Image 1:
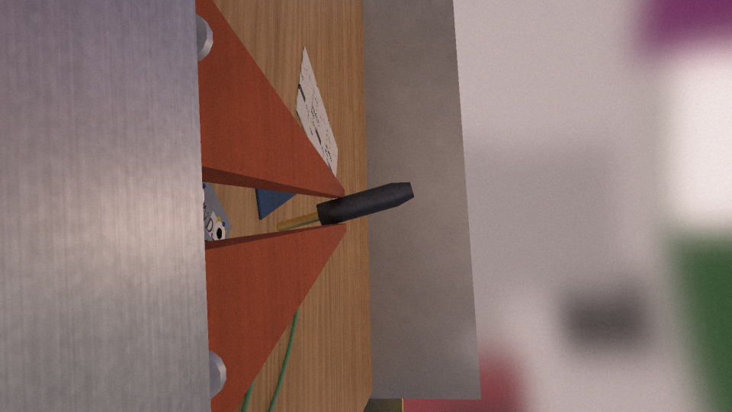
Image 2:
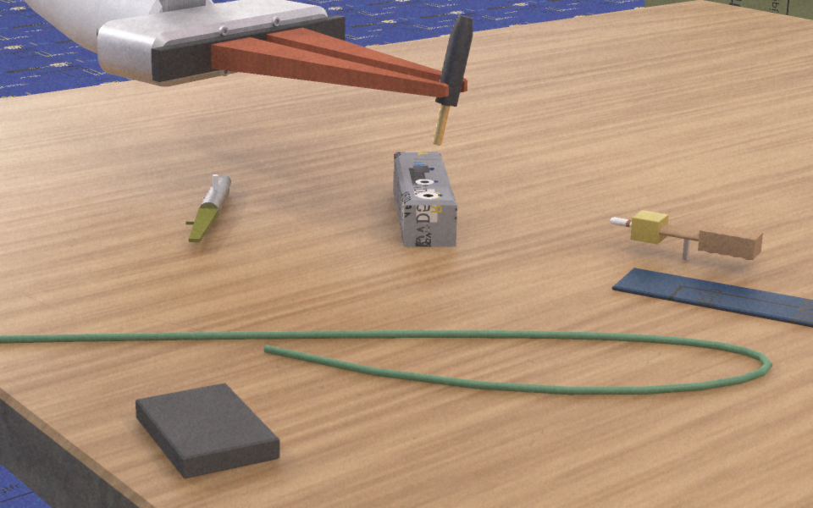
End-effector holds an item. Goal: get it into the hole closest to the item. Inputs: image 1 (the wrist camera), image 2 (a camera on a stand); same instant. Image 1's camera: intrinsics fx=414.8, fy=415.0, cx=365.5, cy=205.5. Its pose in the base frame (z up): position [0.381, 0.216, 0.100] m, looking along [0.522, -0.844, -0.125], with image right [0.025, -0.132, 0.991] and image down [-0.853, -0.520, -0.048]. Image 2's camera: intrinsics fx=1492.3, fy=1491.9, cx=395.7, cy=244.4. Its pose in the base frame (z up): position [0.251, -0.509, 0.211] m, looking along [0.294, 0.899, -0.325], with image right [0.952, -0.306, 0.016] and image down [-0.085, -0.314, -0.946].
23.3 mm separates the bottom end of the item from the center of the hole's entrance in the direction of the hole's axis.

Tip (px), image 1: (277, 227)
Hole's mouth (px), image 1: (219, 233)
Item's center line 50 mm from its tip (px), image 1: (397, 193)
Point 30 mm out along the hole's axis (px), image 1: (291, 230)
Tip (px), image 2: (436, 144)
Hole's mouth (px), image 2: (428, 195)
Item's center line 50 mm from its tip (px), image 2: (462, 30)
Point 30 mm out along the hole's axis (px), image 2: (429, 128)
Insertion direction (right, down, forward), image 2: [-0.02, 0.95, 0.32]
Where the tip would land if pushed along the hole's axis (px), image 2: (435, 196)
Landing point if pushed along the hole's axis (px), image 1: (222, 230)

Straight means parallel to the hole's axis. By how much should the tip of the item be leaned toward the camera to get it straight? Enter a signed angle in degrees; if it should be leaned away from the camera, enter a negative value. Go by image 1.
-3°

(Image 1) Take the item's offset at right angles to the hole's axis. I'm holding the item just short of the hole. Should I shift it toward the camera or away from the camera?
I should shift it toward the camera.
